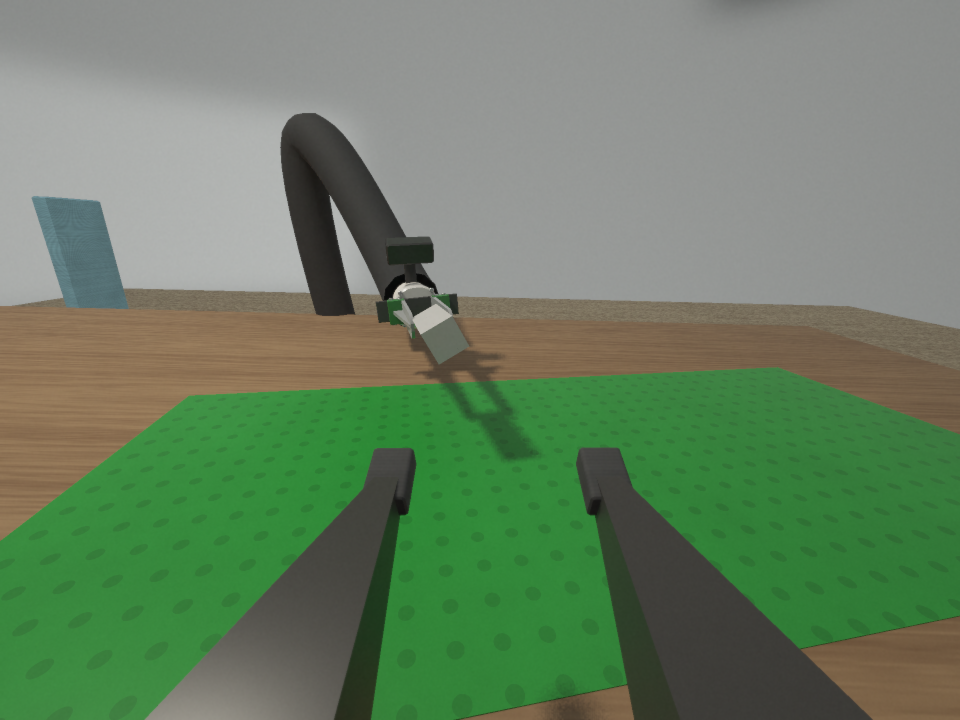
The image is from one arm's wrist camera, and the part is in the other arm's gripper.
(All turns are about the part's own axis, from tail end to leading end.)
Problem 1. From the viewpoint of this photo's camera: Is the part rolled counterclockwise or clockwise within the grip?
Counterclockwise
